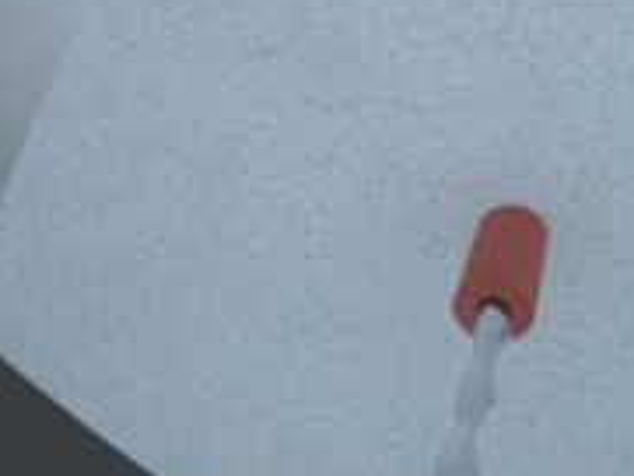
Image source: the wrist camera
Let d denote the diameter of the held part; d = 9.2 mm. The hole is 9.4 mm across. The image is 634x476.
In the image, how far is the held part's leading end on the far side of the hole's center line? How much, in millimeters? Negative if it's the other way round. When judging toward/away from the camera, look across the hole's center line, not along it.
-4

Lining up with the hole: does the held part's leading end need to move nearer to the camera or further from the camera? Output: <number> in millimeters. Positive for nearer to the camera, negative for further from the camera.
-4

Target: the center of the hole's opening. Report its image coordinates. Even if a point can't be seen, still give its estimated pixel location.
[493, 311]

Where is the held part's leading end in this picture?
[497, 318]

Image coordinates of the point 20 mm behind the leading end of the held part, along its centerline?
[484, 371]

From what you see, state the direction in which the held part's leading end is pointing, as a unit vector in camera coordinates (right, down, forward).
[0.20, -0.34, 0.92]

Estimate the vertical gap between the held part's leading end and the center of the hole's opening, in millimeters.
8

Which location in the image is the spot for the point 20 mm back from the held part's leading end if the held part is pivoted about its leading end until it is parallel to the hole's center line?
[485, 368]
